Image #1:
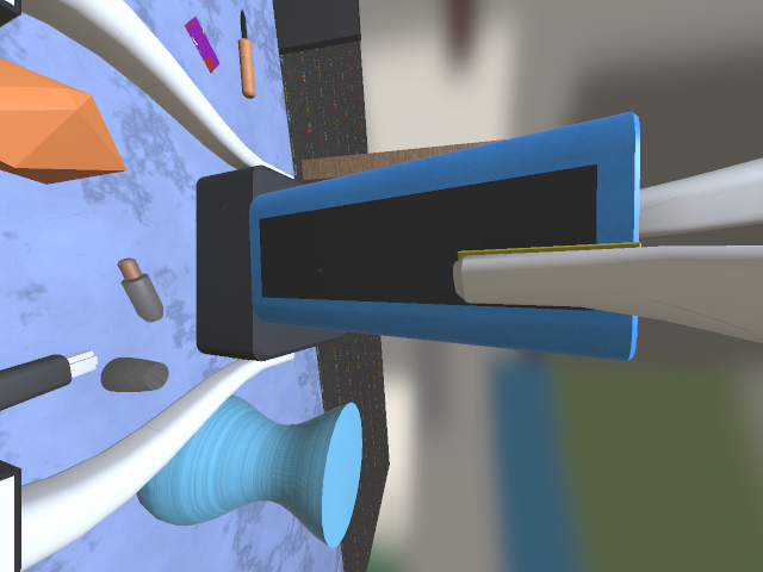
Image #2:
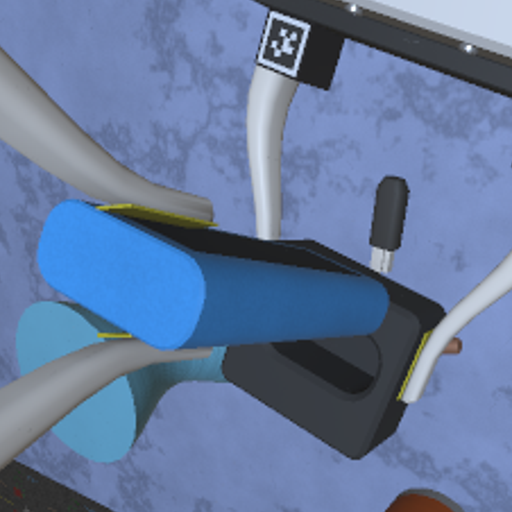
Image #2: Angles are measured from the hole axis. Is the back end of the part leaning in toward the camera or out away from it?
toward
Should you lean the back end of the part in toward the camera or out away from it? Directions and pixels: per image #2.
away
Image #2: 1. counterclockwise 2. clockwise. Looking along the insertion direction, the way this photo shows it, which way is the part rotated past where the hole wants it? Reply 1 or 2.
1
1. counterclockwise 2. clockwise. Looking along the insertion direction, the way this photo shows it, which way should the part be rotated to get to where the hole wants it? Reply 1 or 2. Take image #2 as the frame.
2
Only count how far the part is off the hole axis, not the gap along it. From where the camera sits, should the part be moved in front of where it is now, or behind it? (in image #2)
behind
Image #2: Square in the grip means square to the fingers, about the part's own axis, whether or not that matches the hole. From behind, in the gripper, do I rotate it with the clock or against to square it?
against
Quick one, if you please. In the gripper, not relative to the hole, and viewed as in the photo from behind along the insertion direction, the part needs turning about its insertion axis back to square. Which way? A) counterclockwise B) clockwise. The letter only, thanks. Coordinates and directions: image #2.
A
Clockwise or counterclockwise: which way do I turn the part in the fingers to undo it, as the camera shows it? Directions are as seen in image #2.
counterclockwise
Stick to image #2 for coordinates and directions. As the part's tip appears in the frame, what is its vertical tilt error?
Tip tilted down
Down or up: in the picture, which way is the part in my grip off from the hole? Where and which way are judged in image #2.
up
